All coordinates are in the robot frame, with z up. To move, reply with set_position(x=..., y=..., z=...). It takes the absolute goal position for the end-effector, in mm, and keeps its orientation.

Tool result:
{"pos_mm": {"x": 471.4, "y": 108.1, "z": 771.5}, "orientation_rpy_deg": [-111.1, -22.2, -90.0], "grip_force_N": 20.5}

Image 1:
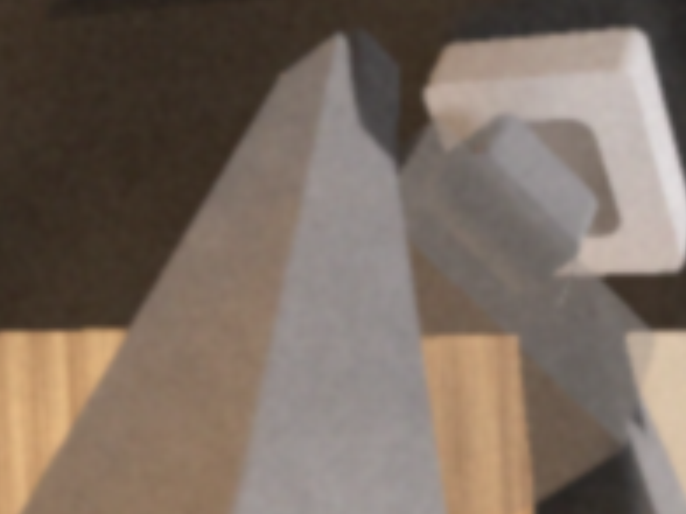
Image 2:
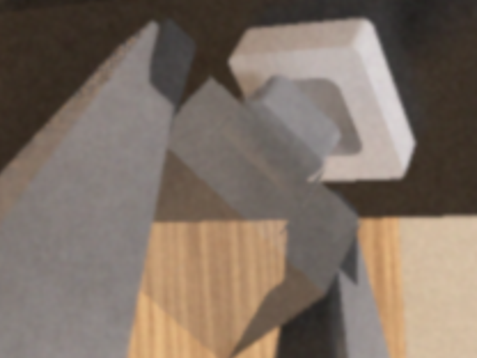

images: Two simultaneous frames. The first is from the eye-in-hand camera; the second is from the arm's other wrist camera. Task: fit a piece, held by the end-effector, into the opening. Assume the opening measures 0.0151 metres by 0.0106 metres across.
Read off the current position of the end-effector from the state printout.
{"x": 471.4, "y": 108.1, "z": 771.5}
